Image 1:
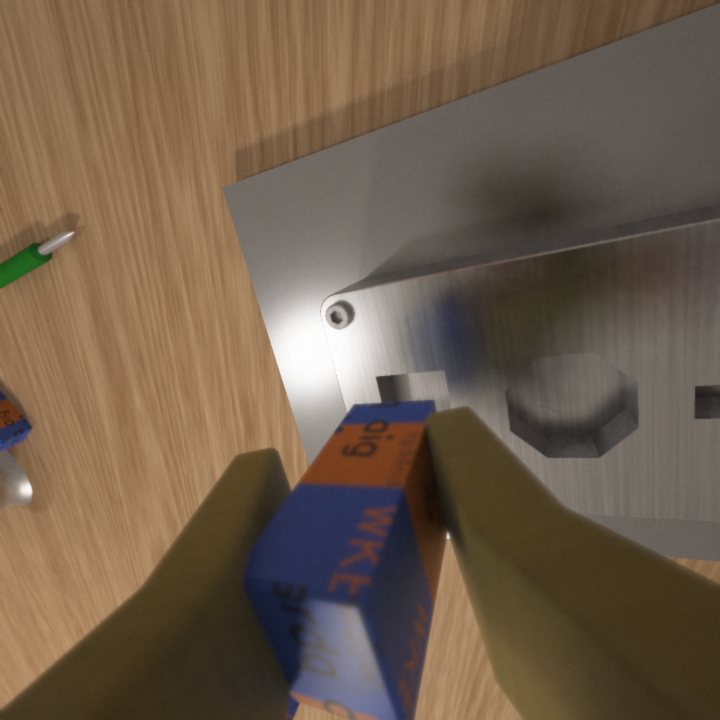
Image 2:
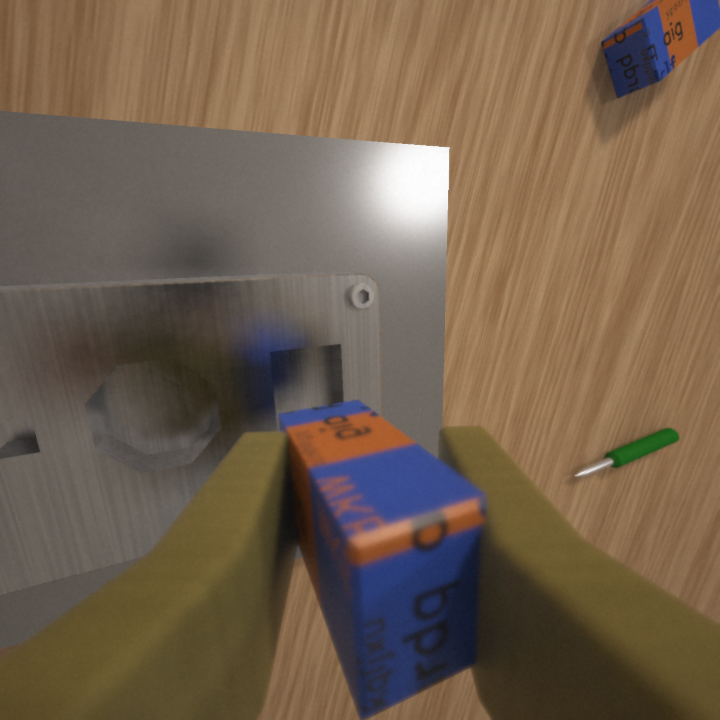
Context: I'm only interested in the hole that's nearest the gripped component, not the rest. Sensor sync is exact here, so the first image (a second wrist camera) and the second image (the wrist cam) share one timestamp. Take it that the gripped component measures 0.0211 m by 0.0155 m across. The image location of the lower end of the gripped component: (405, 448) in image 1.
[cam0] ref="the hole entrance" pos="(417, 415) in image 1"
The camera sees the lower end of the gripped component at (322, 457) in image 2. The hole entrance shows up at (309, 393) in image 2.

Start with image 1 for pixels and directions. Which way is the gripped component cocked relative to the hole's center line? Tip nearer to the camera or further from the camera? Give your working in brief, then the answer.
If it were straight, the gripped component would be seen about 37° from end-on
It's seen about 39° from end-on
Its back end leans 39 - 37 = 2° further from the camera, so its tip points nearer to the camera
Answer: nearer
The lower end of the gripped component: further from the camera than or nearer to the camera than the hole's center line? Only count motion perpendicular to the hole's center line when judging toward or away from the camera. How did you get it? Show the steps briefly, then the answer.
Image 1: tip at (405, 448), hole at (417, 415)
Image 2: tip at (322, 457), hole at (309, 393)
Let g be the gap along the axis, d the offset away from image 1's camera, and s the offset to the right in image 1
s ≈ 0.3 mm
In image 1 it looks 6.7 mm out along the axis: 0.52 g + 0.85 d = 6.7
In image 2 it looks 11.3 mm out along the axis: 0.39 g - 0.43 d - 0.81 s = 11.3
Solving: g = 22.9 mm, d = -6.1 mm
Answer: nearer
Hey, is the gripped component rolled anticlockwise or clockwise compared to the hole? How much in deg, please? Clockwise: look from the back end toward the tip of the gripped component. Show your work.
Across its tip, its midline runs from (371, 448) to (441, 448)
Matched to the hole, that would run from (371, 448) to (441, 448)
So it's rolled about 0°
Answer: 0 deg
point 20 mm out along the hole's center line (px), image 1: (397, 461)
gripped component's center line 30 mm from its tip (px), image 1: (347, 592)
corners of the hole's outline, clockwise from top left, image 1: (375, 376), (444, 370), (459, 454), (393, 454)
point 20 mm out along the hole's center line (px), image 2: (333, 423)
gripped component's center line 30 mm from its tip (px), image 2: (392, 559)
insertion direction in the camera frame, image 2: [-0.36, -0.23, 0.90]
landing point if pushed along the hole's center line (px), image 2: (297, 414)
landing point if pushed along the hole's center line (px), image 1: (427, 396)
